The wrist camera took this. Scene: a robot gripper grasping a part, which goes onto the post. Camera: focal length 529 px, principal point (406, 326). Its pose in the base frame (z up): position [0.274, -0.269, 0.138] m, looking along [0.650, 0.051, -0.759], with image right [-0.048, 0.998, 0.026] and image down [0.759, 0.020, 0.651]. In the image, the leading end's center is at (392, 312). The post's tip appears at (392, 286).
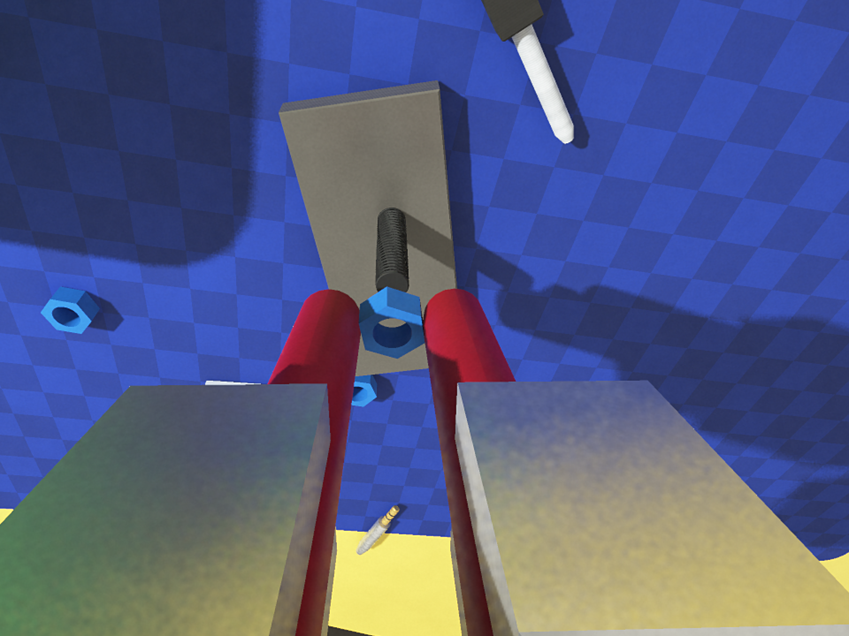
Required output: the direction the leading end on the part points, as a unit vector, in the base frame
[0.00, 0.00, -1.00]
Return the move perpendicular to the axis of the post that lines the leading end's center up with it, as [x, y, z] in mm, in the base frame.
[0.0, 0.1, 0.0]
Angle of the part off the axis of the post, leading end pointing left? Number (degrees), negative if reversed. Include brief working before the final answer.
Leading end at (392, 312)
10 mm back along its center line: (392, 344)
If it were straight, that would be at (392, 344)
The difference has a component of 0.0 px left
At about 4.92 px/mm, that's 0.0 / 4.92 = 0.0 mm
Its rear end leans asin(0.0 / 10) = 0° that way
Answer: 0
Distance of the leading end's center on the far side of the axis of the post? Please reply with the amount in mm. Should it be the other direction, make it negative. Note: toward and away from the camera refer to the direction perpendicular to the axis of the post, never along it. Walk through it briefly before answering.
Leading end at (392, 312), post at (392, 286)
Gap along the axis ≈ 9.9 mm
Pushed straight on, it lands at (392, 286)
Its miss has a component of 0.1 px closer to the camera
Scale that way ≈ 3.49 px/mm
Offset = 0.1 / 3.49 = 0.0 mm
Answer: 0.0
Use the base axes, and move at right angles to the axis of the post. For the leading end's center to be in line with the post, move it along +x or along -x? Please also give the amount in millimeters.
0.0 mm
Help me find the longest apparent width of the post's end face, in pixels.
33
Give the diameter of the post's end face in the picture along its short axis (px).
27
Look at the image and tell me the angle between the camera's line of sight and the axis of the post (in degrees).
36
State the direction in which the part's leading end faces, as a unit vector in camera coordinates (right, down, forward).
[-0.03, -0.65, 0.76]
